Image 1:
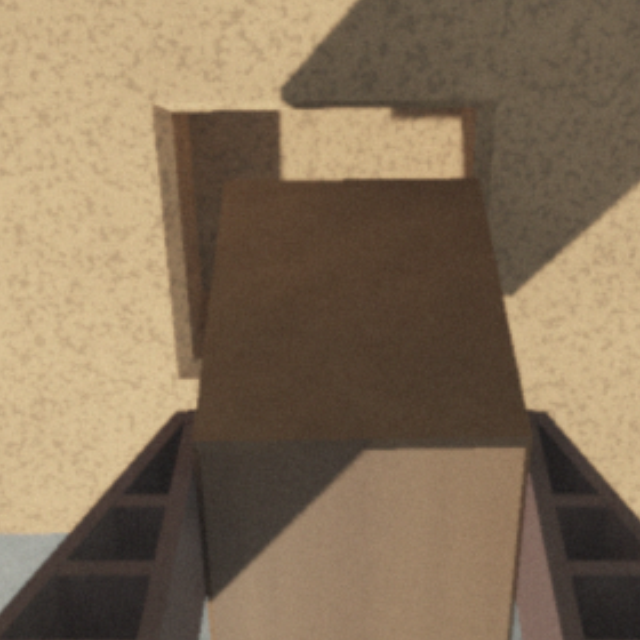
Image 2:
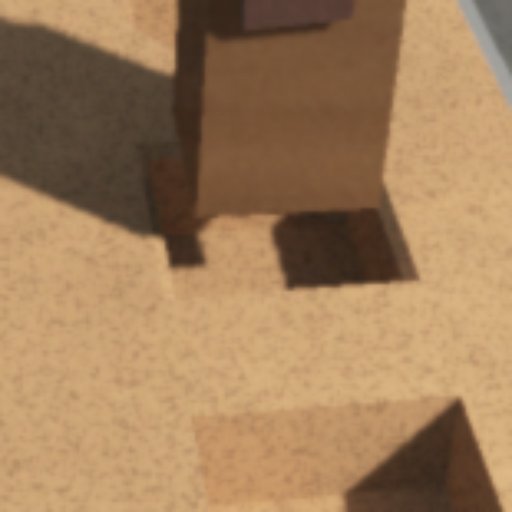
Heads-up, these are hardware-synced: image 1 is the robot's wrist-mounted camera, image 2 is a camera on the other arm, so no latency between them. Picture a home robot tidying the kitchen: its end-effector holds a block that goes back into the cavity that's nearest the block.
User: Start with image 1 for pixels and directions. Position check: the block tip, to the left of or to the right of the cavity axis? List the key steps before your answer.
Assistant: Leading end at [352, 282], cavity at [326, 248]
Gap along the axis ≈ 7.8 mm
Pushed straight in, it lands at [351, 249]
Its miss has a component of 24.8 px to the right
Scale that way ≈ 7.78 px/mm
Offset = 24.8 / 7.78 = 3.2 mm
Answer: Right
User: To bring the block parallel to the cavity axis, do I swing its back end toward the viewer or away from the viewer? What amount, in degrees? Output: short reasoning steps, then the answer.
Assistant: If it were straight, the block would be seen about 33° from end-on
It's seen about 33° from end-on
Its back end leans 33 - 33 = 0°
Answer: 0°
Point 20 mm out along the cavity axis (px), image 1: [327, 338]
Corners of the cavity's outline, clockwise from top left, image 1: [169, 117], [478, 114], [464, 363], [191, 367]
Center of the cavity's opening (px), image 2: [271, 209]
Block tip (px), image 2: [272, 161]
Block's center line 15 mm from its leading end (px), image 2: [278, 86]
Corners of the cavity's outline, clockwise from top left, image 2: [148, 150], [356, 139], [406, 273], [175, 289]
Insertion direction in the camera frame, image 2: [-0.05, 0.82, 0.58]
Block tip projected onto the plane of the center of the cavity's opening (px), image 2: [269, 198]
